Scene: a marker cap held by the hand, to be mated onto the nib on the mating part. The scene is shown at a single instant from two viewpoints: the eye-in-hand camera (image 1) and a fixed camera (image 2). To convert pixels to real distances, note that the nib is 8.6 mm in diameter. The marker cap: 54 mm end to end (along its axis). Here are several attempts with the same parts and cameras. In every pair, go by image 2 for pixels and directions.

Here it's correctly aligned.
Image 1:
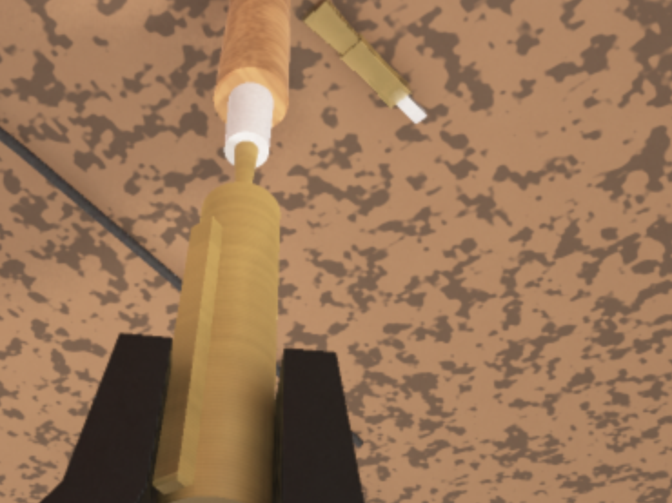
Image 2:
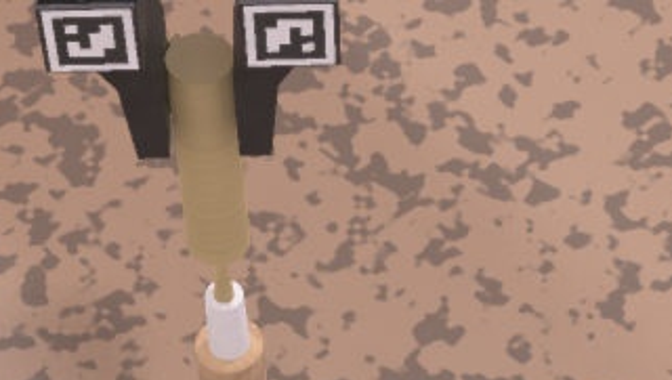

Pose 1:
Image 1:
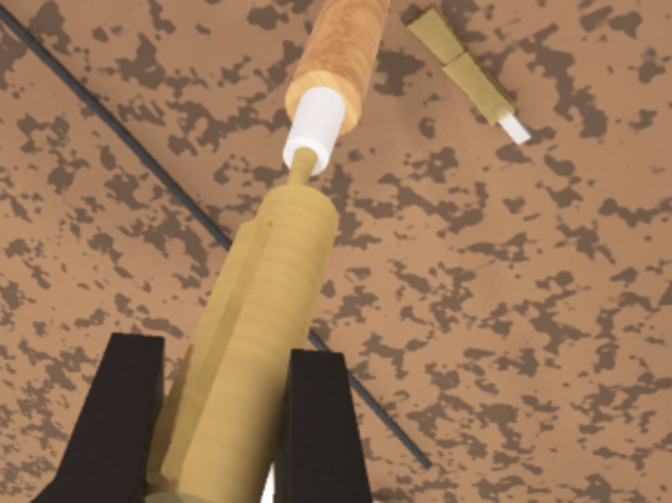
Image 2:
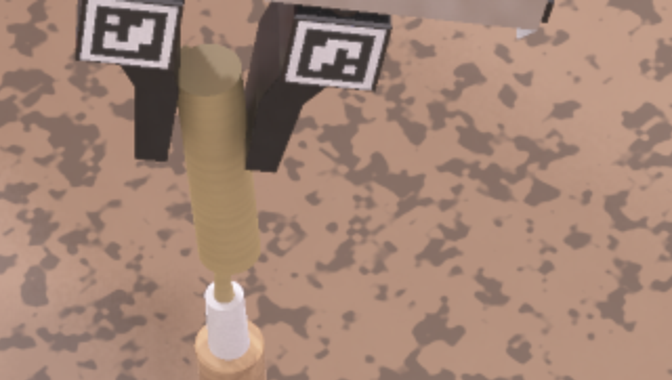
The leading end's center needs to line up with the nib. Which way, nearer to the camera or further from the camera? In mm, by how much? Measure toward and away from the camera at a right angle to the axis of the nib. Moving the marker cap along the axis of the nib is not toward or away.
Further, 0.6 mm

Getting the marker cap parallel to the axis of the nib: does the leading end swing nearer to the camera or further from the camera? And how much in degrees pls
0°

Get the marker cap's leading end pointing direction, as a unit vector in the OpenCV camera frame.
[0.02, 0.53, 0.85]

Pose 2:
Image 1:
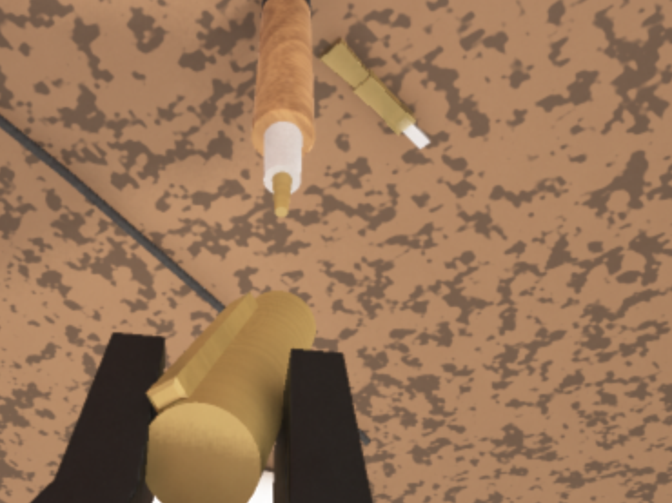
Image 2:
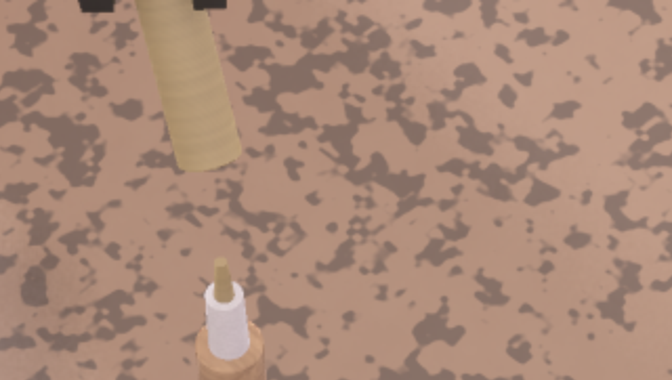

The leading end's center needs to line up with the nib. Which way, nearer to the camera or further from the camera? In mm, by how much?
Nearer, 0.2 mm

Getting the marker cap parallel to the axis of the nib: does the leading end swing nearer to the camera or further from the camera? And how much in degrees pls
Further, 31°

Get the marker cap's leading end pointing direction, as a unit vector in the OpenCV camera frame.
[0.20, 0.86, 0.46]

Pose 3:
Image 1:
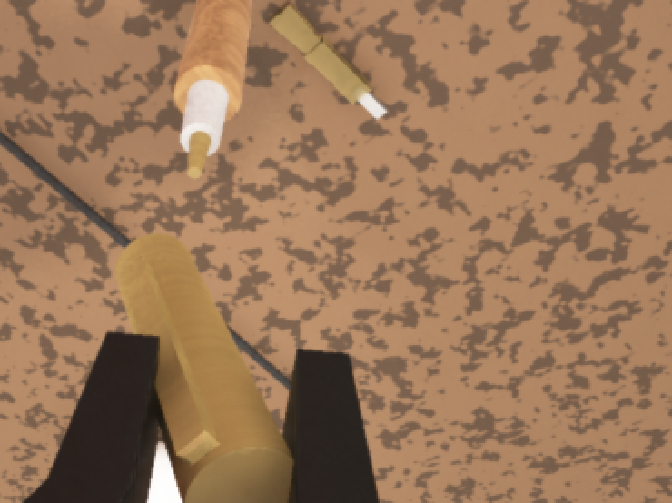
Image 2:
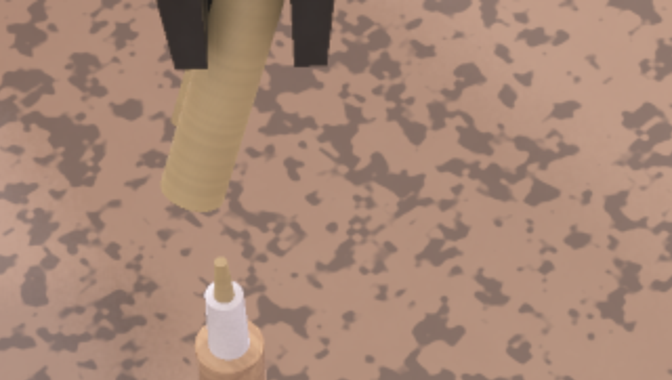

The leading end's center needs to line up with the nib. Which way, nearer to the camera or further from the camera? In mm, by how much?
Further, 1.7 mm

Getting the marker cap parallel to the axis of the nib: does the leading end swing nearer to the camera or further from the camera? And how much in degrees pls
Further, 15°

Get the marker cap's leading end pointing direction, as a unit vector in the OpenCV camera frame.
[-0.29, 0.73, 0.62]

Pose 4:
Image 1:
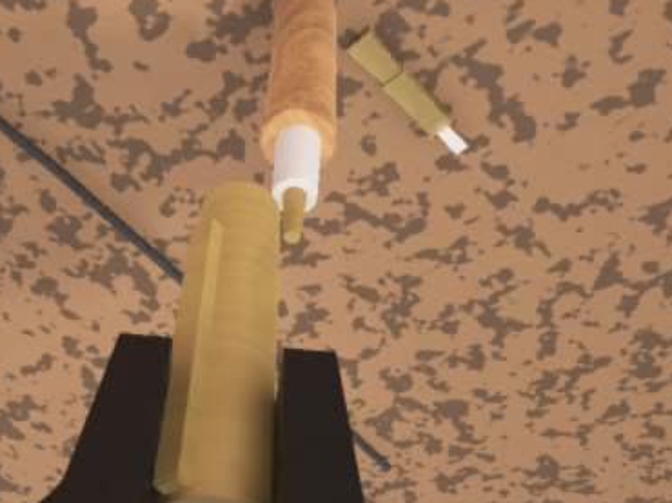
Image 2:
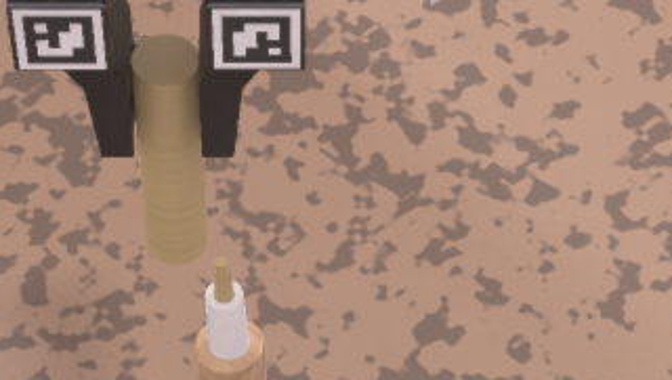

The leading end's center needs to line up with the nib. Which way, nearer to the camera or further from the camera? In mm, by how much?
Nearer, 5.5 mm

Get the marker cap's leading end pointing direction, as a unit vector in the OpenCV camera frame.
[-0.03, 0.53, 0.84]
